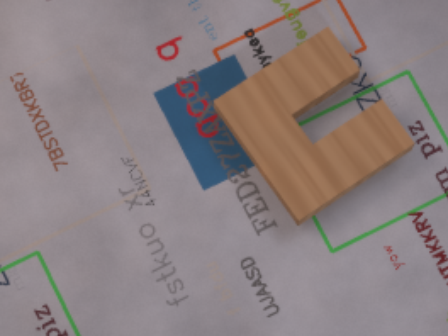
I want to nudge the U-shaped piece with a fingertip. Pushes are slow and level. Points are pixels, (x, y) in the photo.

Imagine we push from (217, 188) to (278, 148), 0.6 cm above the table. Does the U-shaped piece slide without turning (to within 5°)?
Yes
